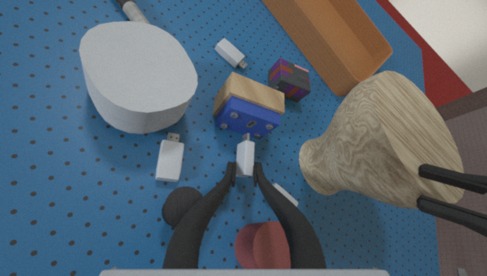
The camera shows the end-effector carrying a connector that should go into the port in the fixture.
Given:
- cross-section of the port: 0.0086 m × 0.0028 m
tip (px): (246,134)
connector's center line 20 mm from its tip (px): (244,160)
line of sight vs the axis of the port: 60°
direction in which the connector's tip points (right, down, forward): [0.05, -0.95, 0.30]
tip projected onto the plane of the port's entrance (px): (246,128)

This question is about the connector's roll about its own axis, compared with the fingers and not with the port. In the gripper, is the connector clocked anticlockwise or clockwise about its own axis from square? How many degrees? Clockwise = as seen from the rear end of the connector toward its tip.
Can't tell exactly from this view: somewhere between 36° clockwise and 5° anticlockwise. A closer look or another angle would help.

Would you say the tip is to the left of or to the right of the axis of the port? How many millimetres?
left, 3.1 mm

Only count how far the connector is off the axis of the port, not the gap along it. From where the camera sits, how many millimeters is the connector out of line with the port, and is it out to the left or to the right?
3.1 mm, to the left

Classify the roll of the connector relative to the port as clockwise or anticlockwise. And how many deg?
Can't tell exactly from this view: somewhere between 19° clockwise and 23° anticlockwise. I'd look again from closer, or from another side.

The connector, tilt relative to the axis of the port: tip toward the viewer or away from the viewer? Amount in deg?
toward, 8°

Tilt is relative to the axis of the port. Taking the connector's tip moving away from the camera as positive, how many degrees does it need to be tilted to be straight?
8°

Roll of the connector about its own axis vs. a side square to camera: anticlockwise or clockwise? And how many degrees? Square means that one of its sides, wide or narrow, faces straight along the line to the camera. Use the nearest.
Can't tell exactly from this view: somewhere between 65° clockwise and 24° clockwise. I'd look again from closer, or from another side.

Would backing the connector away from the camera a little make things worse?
Yes

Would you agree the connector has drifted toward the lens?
No
